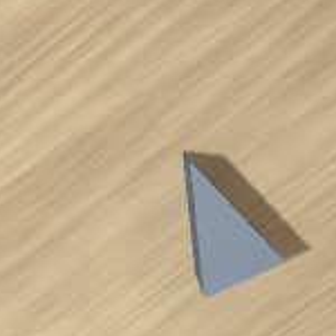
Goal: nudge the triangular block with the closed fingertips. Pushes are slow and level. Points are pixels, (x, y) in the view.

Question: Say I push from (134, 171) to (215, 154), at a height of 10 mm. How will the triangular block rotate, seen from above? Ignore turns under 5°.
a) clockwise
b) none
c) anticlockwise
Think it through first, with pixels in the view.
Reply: In the view, it goes mostly right.
The center of mass is at (220, 231). Projected to the push's height, it's at (217, 226).
The push's line passes above the center of mass.
Pushing right, above the center of mass, turns it clockwise.
Answer: a
